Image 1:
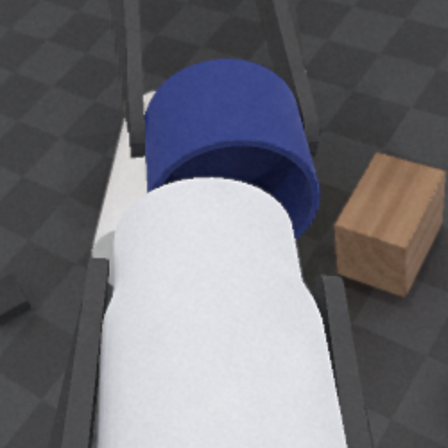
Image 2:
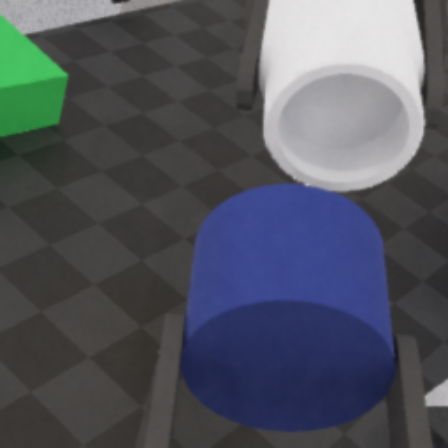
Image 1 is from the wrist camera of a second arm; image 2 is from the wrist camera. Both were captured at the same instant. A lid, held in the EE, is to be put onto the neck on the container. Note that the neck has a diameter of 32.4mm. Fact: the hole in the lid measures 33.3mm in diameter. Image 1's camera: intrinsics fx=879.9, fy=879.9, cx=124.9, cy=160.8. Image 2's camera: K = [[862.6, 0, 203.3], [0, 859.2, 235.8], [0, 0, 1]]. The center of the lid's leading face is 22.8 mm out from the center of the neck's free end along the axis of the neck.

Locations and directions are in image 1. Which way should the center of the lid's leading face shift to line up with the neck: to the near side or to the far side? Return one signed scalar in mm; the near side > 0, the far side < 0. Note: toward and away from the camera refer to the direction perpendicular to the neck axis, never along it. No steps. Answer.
15.9
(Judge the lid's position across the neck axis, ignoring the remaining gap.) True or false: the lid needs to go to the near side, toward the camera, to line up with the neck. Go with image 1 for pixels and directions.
True
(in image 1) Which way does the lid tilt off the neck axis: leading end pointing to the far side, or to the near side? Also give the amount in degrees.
near side, 2°
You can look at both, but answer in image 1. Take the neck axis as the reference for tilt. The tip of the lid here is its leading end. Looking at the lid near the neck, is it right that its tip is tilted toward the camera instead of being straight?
Yes
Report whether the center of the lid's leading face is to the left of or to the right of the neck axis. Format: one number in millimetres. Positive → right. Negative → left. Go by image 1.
6.6
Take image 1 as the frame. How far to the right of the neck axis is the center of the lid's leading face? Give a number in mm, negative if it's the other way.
6.6
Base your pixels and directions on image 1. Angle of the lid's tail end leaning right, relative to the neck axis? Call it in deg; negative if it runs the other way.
-1
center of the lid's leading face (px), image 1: (233, 206)
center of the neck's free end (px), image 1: (203, 239)
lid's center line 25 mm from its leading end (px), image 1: (221, 132)
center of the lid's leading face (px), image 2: (288, 254)
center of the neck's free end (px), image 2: (342, 130)
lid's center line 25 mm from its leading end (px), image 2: (286, 354)
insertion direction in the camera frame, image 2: [0.10, -0.66, 0.75]
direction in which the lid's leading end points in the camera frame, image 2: [0.08, -0.69, 0.72]
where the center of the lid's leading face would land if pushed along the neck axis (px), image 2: (290, 183)
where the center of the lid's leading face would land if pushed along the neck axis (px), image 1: (243, 290)
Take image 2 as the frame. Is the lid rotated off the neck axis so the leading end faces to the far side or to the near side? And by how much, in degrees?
near side, 3°
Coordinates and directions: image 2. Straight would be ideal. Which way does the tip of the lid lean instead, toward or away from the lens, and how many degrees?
Toward the lens, 3°
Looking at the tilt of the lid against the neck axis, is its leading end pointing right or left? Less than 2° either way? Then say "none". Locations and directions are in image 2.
none
